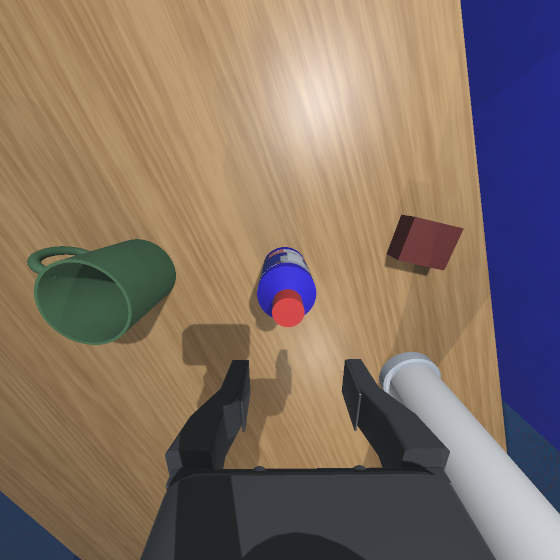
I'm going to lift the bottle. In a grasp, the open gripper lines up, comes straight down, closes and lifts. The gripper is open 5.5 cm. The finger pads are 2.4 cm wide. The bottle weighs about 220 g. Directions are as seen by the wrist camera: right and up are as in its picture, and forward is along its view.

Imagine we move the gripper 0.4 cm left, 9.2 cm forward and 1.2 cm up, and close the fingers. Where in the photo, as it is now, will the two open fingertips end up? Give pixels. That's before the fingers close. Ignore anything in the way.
(257, 326) and (313, 326)

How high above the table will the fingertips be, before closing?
11.5 cm

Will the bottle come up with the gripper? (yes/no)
no

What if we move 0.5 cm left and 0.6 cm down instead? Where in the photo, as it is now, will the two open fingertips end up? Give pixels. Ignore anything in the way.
(241, 386) and (334, 385)

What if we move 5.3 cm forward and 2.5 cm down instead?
(257, 380) and (325, 380)

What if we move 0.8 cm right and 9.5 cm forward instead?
(270, 337) and (326, 337)

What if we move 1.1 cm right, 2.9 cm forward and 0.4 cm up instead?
(271, 353) and (348, 353)
